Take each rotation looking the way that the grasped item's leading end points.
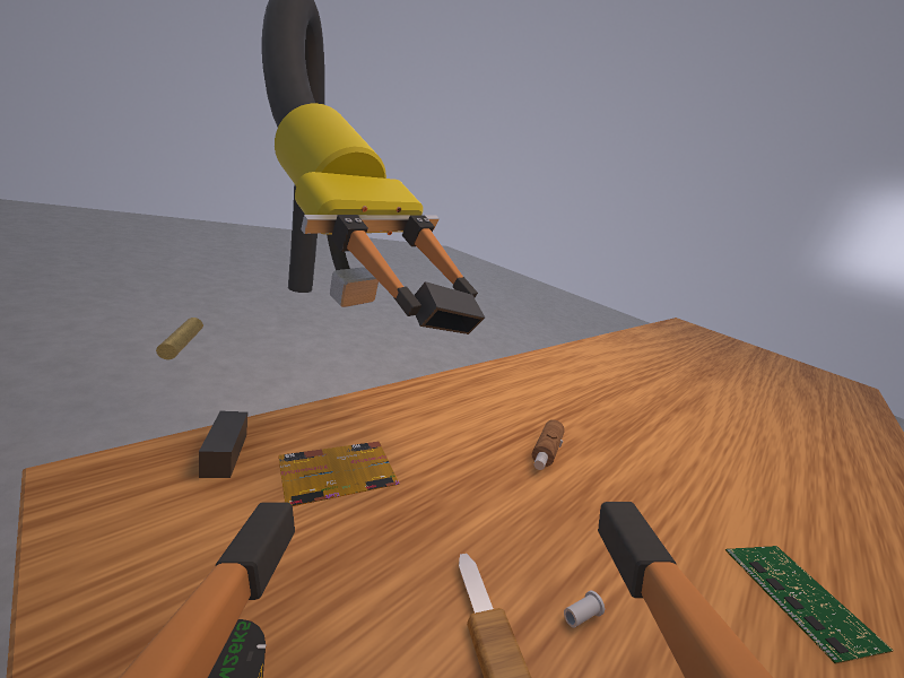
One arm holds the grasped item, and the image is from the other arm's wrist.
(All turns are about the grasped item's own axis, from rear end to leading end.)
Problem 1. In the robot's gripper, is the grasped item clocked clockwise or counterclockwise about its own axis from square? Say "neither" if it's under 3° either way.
counterclockwise
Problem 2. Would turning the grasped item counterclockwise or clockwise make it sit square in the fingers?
clockwise
